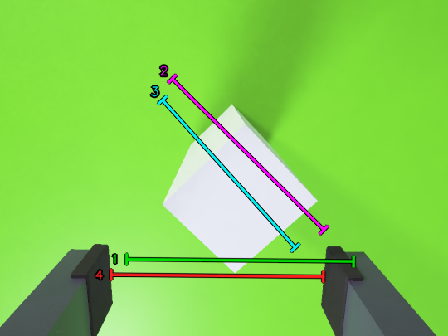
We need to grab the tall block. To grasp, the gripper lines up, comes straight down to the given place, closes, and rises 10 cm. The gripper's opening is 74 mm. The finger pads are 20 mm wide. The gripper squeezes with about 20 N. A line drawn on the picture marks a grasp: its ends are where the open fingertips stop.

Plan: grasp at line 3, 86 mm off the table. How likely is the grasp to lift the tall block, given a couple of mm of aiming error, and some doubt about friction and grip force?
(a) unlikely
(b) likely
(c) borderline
b
